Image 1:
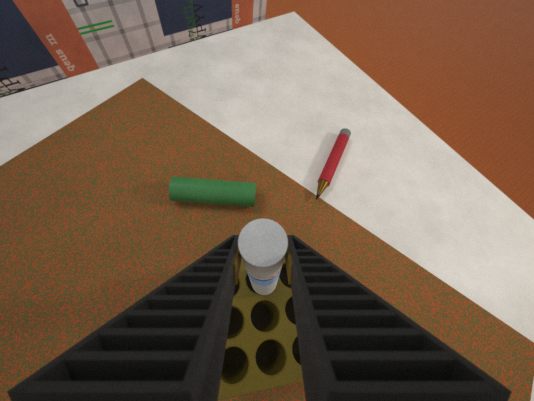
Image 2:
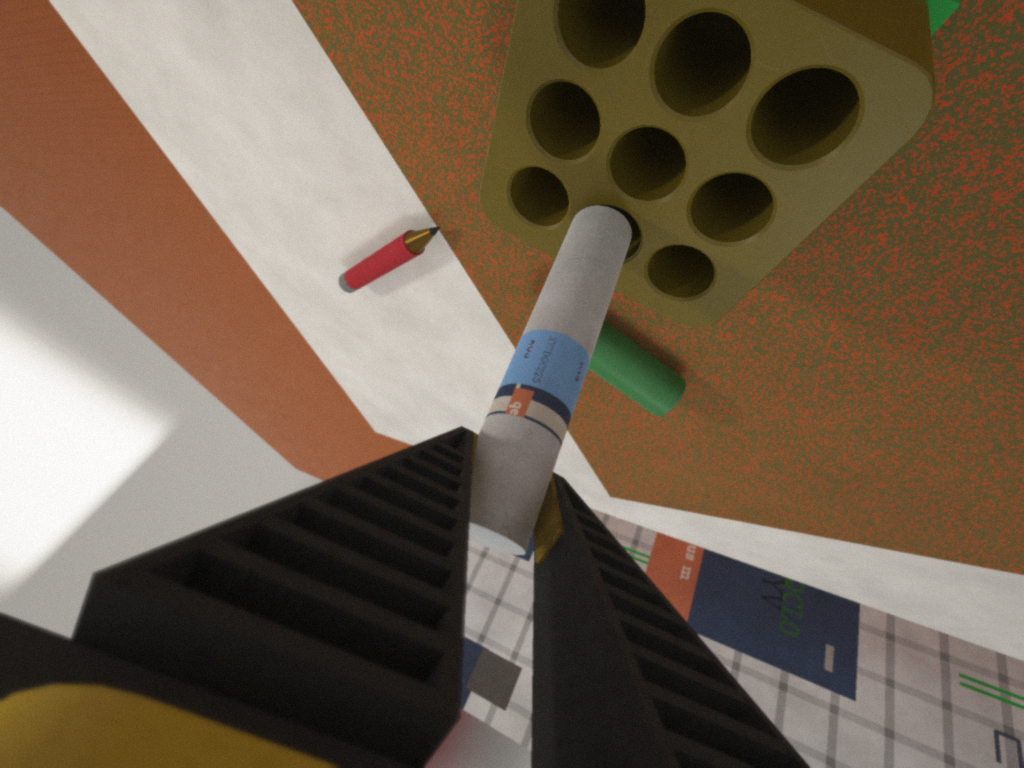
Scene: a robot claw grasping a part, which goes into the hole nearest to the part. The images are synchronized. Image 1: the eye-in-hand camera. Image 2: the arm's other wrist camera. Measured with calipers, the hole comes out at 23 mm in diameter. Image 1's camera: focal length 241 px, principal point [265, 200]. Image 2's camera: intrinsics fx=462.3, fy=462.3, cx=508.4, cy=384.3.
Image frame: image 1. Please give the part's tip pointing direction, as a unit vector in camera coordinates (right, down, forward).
[0.00, 0.45, 0.89]

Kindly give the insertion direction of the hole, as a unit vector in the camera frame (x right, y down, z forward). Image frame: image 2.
[0.43, -0.75, 0.50]

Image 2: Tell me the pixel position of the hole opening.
[608, 236]

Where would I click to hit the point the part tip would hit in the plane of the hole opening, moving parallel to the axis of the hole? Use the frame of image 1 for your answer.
[263, 282]

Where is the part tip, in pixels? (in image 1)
[264, 281]

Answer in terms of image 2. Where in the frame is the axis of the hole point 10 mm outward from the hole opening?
[598, 253]

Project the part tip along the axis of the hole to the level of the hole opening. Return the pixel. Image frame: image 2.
[603, 226]

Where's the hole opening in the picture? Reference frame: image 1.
[259, 278]

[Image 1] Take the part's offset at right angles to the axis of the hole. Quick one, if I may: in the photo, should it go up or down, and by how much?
Up, 2.5 mm

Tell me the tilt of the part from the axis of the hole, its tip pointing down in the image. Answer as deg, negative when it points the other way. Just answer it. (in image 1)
1

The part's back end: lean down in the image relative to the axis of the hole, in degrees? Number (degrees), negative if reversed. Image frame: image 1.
-1

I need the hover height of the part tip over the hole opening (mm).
2.3 mm

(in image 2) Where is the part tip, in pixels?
[601, 230]

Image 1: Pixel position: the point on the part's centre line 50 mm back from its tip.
[263, 269]

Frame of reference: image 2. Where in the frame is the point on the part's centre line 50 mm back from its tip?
[559, 339]

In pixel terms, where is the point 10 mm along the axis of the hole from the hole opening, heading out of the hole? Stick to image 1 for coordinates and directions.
[260, 277]
